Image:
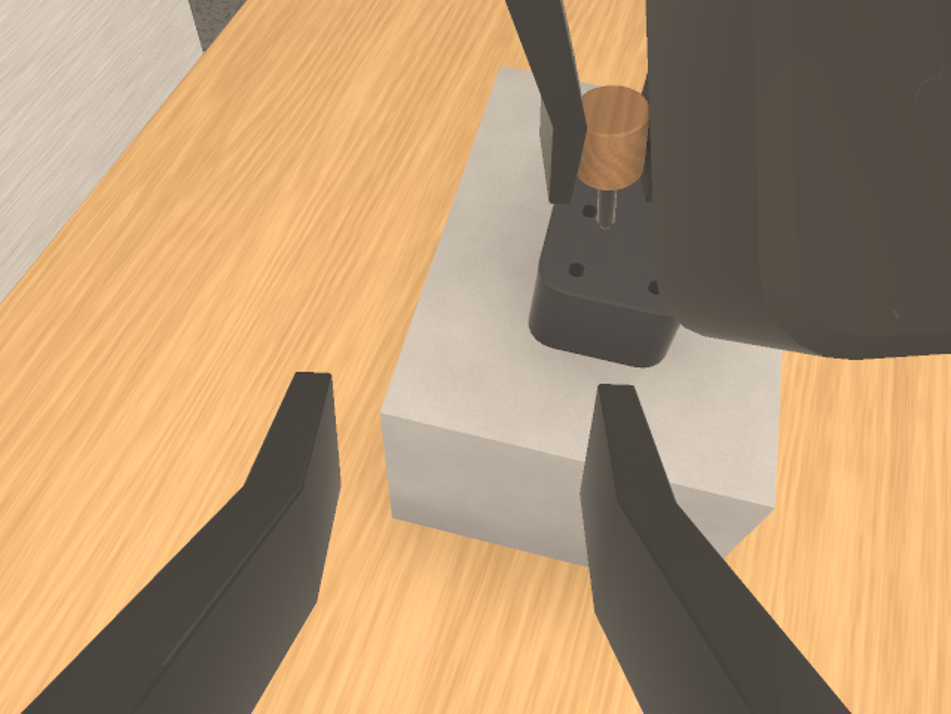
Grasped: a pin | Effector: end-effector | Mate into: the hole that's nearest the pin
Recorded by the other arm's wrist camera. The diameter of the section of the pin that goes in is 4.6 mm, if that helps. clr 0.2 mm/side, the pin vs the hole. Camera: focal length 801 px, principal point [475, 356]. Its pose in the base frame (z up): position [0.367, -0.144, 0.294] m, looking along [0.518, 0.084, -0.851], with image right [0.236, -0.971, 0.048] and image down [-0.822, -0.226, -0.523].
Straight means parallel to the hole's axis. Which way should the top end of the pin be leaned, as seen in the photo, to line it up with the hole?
Right

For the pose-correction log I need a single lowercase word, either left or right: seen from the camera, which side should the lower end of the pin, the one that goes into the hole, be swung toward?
left

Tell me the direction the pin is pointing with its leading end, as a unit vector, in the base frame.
[0.04, -0.14, -0.99]

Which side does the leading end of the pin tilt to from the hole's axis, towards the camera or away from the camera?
away

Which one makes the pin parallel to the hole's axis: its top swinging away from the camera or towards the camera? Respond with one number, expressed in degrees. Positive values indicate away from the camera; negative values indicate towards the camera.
3

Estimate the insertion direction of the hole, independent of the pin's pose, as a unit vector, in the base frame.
[0.00, 0.00, -1.00]

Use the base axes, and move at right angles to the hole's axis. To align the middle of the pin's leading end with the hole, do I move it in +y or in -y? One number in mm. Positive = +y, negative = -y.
4.6
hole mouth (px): [576, 269]
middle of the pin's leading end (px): [605, 226]
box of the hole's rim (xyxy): [567, 263, 585, 276]
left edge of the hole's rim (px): [567, 267]
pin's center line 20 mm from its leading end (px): [608, 171]
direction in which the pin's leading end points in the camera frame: [0.10, 0.52, 0.85]
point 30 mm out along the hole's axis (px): [594, 196]
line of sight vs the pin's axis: 40°
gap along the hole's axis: 19.5 mm
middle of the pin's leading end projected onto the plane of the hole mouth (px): [592, 272]
